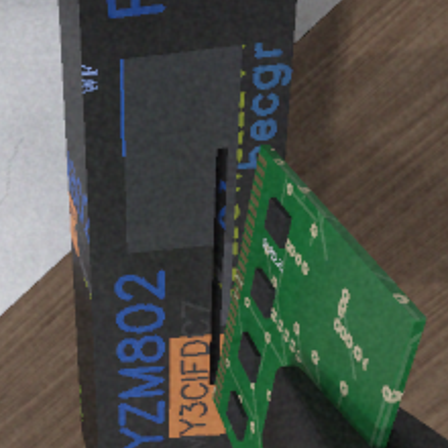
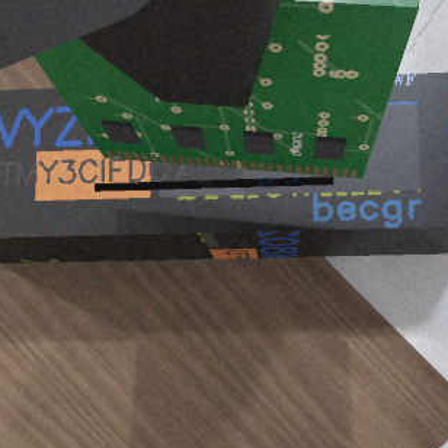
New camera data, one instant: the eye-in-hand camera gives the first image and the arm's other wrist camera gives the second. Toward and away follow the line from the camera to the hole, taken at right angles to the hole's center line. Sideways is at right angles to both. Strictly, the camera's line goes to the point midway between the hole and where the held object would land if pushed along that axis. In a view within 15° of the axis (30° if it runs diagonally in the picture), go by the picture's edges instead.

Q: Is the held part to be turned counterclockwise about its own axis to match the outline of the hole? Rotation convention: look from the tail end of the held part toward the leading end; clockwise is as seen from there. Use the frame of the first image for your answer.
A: yes
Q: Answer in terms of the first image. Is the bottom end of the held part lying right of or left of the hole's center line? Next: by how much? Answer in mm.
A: right, 2.7 mm
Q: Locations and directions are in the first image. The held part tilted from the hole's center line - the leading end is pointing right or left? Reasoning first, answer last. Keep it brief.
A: Leading end at (238, 281)
20 mm back along its center line: (277, 349)
If it were straight, that would be at (282, 348)
The difference has a component of 4.3 px left
At about 6.18 px/mm, that's 4.3 / 6.18 = 0.7 mm
Its tail end leans asin(0.7 / 20) = 2° that way, so its leading end points right
Final answer: right
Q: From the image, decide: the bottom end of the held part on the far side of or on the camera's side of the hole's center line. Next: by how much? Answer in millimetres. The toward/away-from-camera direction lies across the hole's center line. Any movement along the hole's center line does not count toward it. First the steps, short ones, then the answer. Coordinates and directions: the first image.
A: The first image: leading end at (238, 281), hole at (217, 275)
The second image: leading end at (231, 165), hole at (212, 184)
Let g be the gap along the axis, d the offset away from the first image's camera, and s the offset to the right in the first image
s ≈ 2.7 mm
In the first image it looks 2.7 mm out along the axis: 0.62 g + 0.78 d - 0.01 s = 2.7
In the second image it looks 5.4 mm across the axis (right is positive): -0.99 d + 0.17 s = 5.4
Solving: g = 10.7 mm, d = -5.0 mm
Final answer: camera's side, 5.0 mm
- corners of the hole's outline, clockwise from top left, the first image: (216, 150), (227, 149), (218, 382), (208, 383)
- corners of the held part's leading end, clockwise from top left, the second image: (109, 152), (358, 172), (358, 178), (108, 158)
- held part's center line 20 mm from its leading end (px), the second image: (221, 116)
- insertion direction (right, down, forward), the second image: [0.06, 0.08, 1.00]
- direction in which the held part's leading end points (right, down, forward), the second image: [0.06, 0.12, 0.99]
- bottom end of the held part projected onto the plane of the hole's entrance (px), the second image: (236, 183)
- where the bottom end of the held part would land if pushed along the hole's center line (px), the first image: (218, 251)
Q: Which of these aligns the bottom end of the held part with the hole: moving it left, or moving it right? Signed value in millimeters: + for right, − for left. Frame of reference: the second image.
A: -5.5
